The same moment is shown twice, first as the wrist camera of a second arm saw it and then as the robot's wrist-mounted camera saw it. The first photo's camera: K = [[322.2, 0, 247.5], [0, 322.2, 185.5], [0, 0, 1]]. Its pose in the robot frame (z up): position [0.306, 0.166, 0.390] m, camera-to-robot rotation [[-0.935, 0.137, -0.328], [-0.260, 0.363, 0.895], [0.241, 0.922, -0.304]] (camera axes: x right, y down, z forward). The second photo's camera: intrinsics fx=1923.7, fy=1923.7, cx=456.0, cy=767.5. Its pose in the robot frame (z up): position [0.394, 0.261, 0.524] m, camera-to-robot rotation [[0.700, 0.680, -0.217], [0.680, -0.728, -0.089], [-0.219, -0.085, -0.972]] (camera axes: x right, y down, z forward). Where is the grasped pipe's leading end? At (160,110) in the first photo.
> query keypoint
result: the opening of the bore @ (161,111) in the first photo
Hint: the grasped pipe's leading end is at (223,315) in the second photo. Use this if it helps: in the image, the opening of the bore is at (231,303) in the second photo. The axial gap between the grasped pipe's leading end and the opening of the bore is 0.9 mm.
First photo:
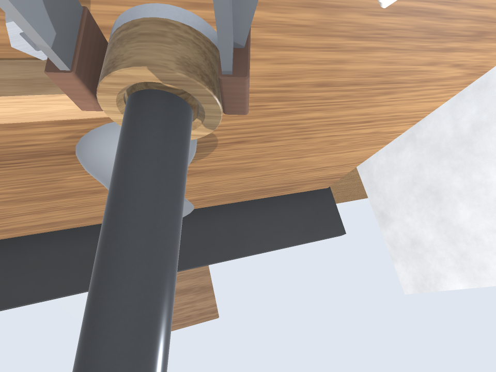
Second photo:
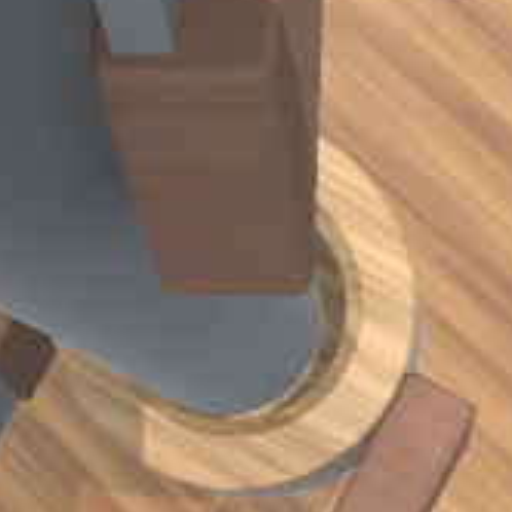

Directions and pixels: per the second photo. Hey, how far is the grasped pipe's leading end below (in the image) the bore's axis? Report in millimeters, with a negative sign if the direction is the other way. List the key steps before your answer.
Tip at (223,315), bore at (231,303)
Gap along the axis ≈ 0.9 mm
Pushed straight in, it lands at (225,317)
Its miss has a component of 13.2 px toward the bottom of the picture
Scale that way ≈ 9.13 px/mm
Offset = 13.2 / 9.13 = 1.4 mm
Answer: 1.4
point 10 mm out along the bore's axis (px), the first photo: (158,136)
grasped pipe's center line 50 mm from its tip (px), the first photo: (137,261)
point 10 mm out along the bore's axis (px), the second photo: (218,290)
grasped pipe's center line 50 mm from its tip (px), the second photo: (140,238)
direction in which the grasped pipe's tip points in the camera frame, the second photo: [0.02, -0.10, 0.99]
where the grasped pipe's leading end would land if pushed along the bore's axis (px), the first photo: (160,108)
